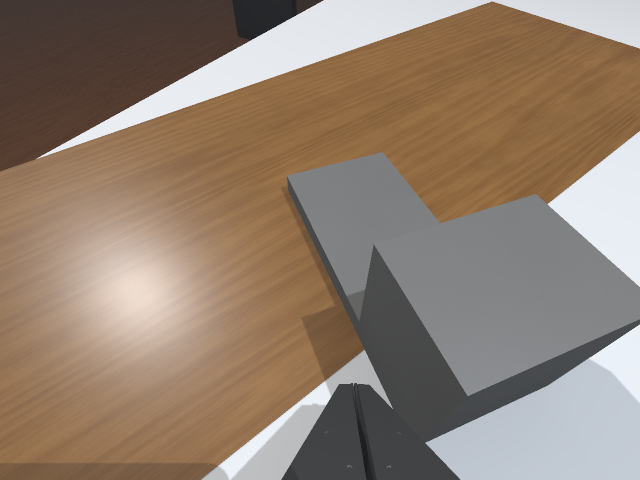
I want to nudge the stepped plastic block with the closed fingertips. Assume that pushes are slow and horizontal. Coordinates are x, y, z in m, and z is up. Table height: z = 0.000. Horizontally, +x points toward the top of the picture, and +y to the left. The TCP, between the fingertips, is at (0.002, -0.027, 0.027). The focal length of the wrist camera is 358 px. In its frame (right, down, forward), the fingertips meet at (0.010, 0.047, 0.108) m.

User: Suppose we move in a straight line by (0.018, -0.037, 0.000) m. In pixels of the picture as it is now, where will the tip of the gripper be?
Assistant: (460, 338)

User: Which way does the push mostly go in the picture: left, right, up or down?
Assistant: right

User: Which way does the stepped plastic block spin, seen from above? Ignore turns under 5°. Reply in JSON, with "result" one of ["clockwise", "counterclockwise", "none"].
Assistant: {"result": "counterclockwise"}
